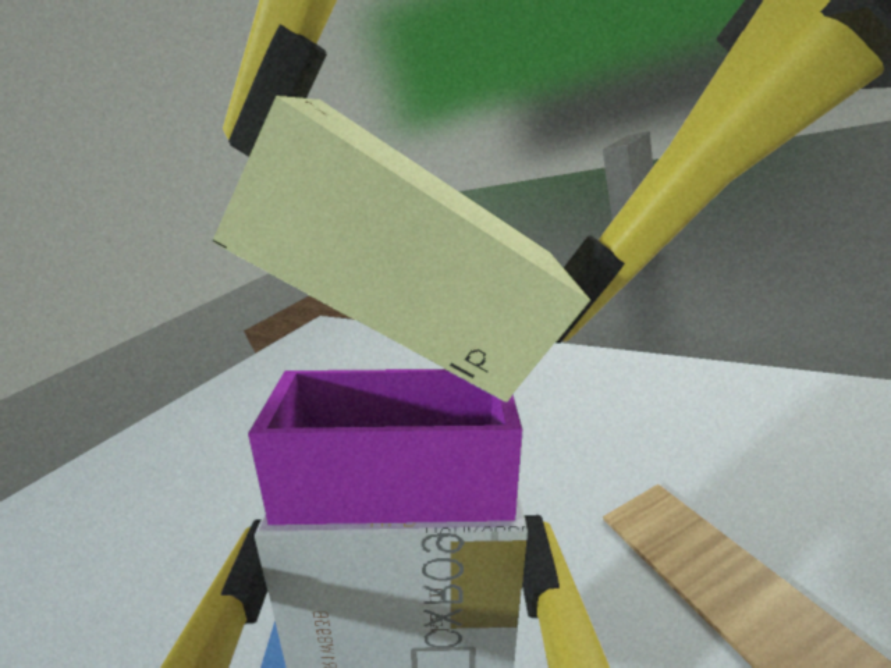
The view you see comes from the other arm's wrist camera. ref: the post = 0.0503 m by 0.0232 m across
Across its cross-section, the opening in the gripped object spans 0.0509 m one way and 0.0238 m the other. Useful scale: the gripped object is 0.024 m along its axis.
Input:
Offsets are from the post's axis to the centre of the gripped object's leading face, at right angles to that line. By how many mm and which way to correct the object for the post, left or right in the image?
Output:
1 mm right
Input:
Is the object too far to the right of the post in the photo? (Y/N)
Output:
N
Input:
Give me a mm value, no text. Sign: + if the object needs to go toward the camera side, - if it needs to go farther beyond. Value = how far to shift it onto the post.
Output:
4
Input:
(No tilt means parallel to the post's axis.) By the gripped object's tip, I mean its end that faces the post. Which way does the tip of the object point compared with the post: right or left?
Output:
Left
